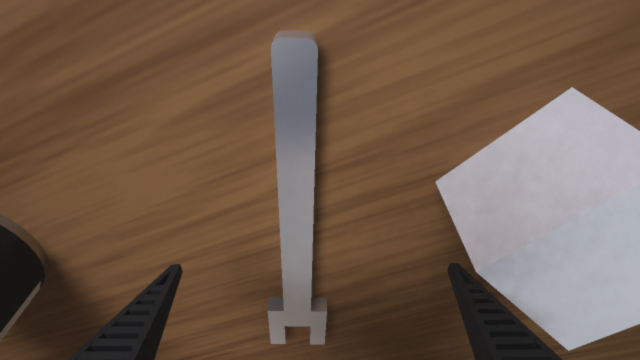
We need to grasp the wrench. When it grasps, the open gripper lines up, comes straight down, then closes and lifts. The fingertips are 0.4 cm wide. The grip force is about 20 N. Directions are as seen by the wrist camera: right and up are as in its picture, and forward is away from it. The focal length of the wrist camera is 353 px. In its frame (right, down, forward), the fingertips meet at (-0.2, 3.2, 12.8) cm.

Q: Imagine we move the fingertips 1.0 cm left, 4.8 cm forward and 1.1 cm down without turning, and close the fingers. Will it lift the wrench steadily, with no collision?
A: No.

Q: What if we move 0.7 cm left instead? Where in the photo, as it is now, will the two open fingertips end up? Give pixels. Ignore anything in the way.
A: (162, 268) and (429, 266)

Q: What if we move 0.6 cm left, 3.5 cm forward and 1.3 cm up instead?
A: (197, 221) and (407, 220)
